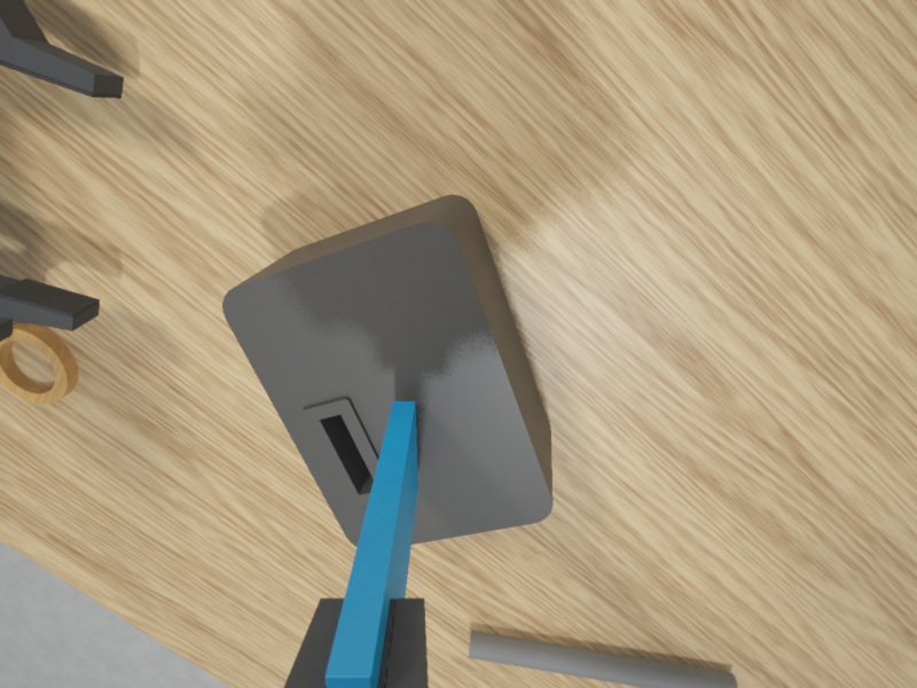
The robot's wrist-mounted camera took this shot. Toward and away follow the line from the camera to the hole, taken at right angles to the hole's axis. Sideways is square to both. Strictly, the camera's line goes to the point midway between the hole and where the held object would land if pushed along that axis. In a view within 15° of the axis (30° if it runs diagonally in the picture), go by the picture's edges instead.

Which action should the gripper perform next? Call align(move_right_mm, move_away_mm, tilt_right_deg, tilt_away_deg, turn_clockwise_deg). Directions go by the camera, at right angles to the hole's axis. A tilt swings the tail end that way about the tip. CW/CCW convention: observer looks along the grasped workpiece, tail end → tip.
align(-14.3, 15.6, -6, 7, -20)

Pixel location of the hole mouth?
(350, 456)

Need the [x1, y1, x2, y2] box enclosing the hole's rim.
[319, 414, 379, 495]

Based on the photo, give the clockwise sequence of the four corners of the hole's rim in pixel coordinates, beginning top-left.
(319, 419), (340, 414), (379, 490), (358, 495)

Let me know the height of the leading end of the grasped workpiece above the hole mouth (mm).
2 mm

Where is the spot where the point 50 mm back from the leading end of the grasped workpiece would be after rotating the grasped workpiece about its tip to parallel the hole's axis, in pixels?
(354, 574)

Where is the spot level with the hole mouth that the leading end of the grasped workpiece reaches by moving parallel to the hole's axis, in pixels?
(407, 439)
